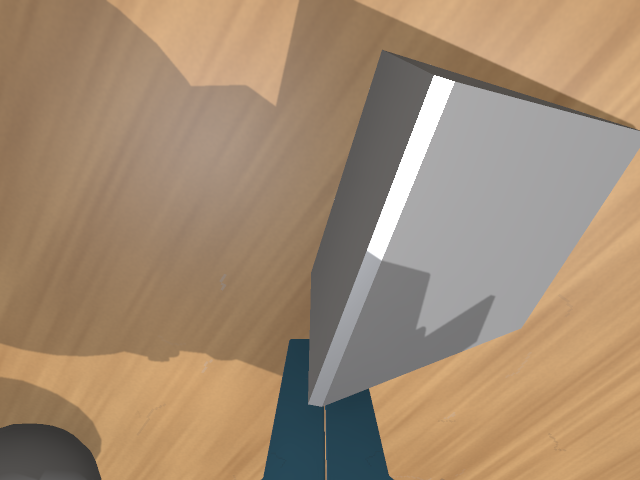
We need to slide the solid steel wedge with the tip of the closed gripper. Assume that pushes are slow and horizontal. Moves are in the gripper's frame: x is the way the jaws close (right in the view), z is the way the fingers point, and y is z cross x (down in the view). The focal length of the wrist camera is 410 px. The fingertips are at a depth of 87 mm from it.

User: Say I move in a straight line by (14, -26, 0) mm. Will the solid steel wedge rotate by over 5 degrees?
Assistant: No.

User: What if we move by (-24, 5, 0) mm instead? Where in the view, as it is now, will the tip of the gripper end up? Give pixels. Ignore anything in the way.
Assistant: (212, 399)

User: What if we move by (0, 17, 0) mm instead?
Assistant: (325, 434)
